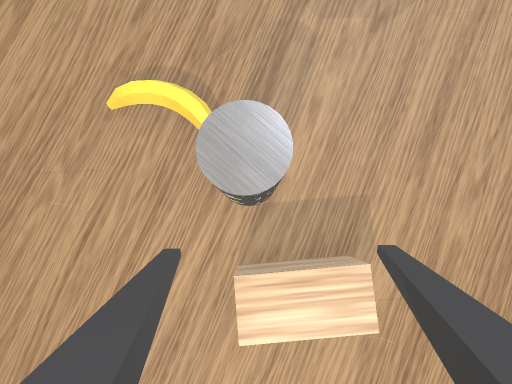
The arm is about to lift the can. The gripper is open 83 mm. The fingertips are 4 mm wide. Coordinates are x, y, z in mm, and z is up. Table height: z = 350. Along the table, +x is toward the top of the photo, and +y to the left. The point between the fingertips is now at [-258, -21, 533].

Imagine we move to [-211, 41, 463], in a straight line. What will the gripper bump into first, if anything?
The can

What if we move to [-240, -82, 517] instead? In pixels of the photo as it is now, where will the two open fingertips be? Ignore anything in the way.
[315, 211] and [485, 208]

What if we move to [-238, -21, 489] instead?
[202, 209] and [341, 207]
